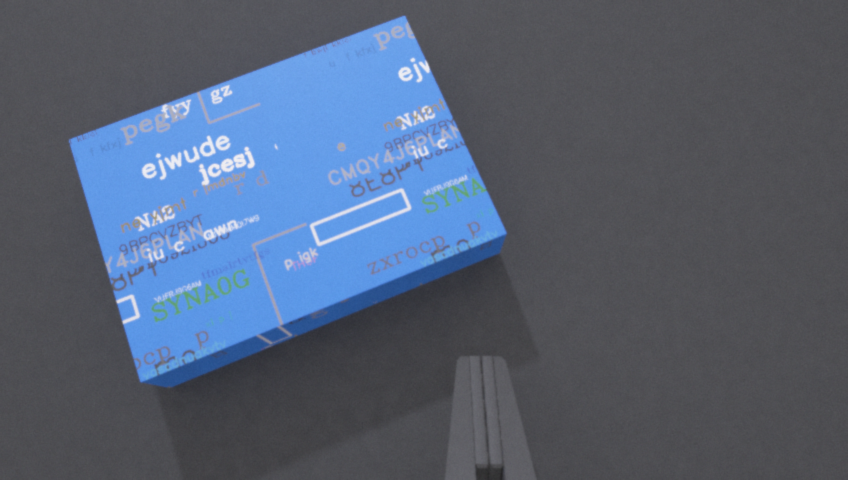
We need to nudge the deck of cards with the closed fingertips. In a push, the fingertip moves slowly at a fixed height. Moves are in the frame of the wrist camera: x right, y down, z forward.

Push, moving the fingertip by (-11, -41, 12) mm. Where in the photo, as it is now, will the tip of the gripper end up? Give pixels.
(429, 177)

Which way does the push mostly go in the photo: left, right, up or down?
up

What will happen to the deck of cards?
It slides, and turns counterclockwise by about 20° (seen from above).
